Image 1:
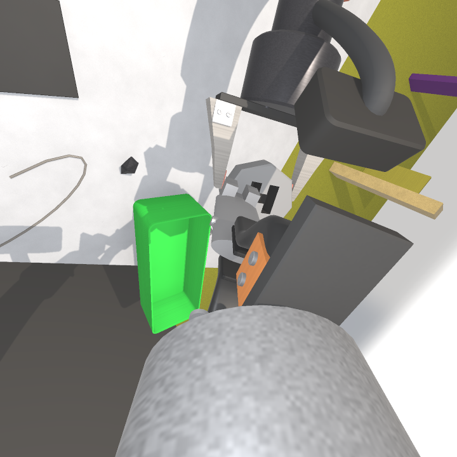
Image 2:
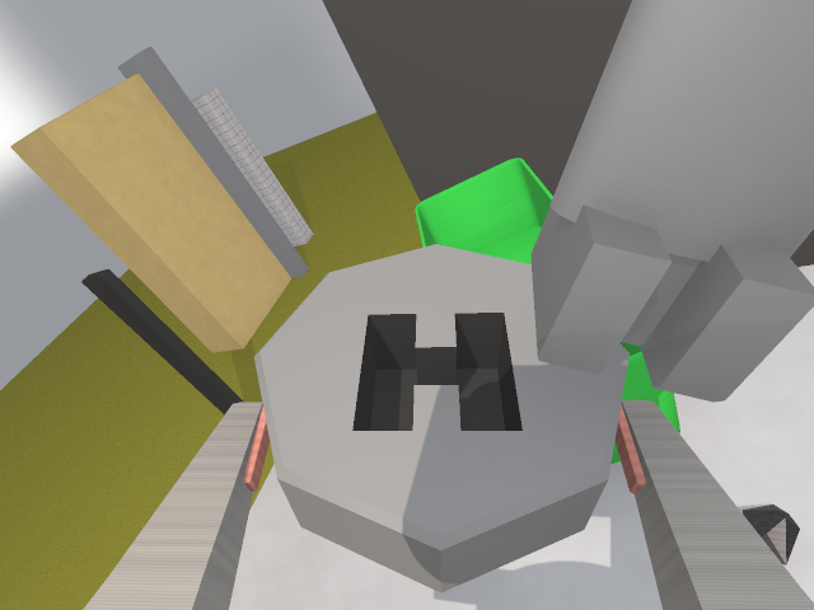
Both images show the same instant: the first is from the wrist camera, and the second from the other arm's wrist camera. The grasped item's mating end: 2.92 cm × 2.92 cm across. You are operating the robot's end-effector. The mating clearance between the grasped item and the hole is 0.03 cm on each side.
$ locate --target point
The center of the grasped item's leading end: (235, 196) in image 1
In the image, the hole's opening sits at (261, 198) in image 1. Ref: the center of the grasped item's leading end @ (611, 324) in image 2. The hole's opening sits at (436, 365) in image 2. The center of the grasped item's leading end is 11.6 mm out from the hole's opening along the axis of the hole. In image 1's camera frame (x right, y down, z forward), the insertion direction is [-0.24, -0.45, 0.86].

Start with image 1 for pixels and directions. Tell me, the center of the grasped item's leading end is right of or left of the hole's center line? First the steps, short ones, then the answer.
Tip at (235, 196), hole at (261, 198)
Gap along the axis ≈ 11.6 mm
Pushed straight in, it lands at (232, 192)
Its miss has a component of 29.6 px left
Scale that way ≈ 0.99 px/mm
Offset = 29.6 / 0.99 = 29.9 mm
=> left
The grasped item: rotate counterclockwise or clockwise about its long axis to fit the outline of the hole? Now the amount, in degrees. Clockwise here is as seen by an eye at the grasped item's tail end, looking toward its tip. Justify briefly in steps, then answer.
Across its tip, its midline runs from (221, 191) to (249, 202)
Matched to the hole, that would run from (220, 193) to (250, 200)
So it's rolled about 7° clockwise
=> counterclockwise, 7 deg
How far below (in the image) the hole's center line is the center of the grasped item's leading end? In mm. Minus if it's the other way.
-8.4
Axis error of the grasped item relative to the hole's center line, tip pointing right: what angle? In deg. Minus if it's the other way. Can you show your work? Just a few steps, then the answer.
Tip at (235, 196)
30 mm back along its center line: (237, 209)
If it were straight, that would be at (245, 209)
The difference has a component of 8.3 px left
At about 1.23 px/mm, that's 8.3 / 1.23 = 6.7 mm
Its tail end leans asin(6.7 / 30) = 13° that way, so its tip points right
=> 13
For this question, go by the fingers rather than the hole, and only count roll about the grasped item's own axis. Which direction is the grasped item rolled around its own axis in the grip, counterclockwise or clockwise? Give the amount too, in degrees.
0 deg
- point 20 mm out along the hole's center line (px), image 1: (269, 205)
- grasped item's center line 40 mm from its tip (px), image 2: (753, 87)
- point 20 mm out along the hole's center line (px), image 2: (434, 288)
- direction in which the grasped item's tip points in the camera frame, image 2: [-0.17, 0.74, 0.65]
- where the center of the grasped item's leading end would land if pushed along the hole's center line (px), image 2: (597, 366)
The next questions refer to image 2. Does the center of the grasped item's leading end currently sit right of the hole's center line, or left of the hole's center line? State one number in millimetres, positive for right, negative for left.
30.4
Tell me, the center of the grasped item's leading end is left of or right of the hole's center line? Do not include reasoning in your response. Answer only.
right
